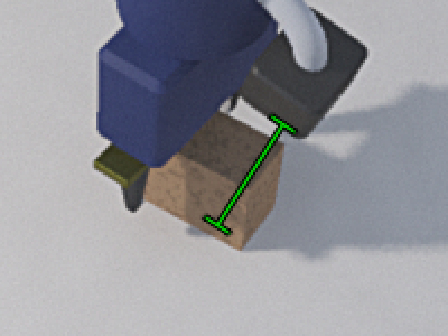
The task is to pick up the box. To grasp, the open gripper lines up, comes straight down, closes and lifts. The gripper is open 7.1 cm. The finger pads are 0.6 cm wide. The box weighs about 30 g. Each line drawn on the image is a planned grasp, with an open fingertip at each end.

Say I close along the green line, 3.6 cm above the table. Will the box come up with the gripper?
Yes.
